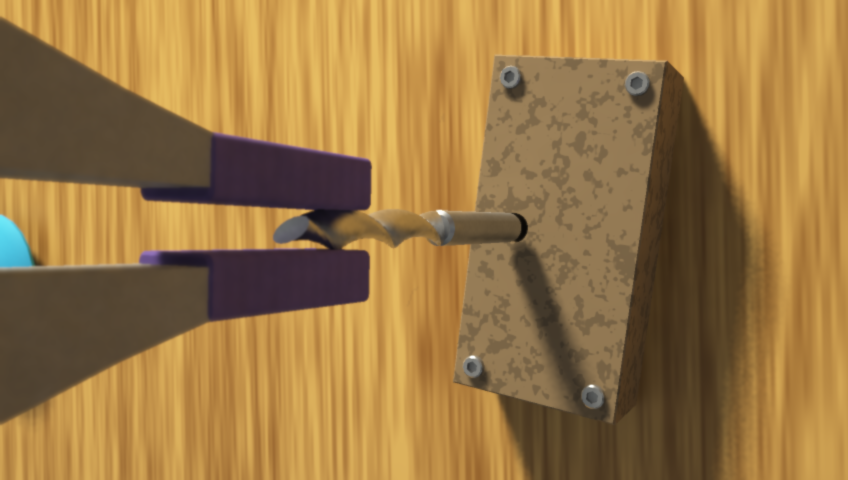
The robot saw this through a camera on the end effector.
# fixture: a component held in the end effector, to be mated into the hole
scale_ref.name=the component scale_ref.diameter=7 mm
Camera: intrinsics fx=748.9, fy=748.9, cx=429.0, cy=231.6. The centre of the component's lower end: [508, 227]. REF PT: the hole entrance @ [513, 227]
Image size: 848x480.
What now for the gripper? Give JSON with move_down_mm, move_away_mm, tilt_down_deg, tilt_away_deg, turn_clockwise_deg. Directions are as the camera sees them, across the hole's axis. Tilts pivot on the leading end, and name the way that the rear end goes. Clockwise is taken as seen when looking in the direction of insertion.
{"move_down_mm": 0.1, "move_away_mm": -0.1, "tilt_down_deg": 0, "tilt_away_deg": 0, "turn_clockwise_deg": 0}
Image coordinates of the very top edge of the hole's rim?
[513, 212]
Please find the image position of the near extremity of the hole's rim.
[527, 227]
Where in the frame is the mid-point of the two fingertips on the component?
[339, 229]
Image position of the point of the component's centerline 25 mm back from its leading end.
[463, 228]
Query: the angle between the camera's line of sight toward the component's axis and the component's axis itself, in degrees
22
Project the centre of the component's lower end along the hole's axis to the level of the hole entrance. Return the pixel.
[513, 227]
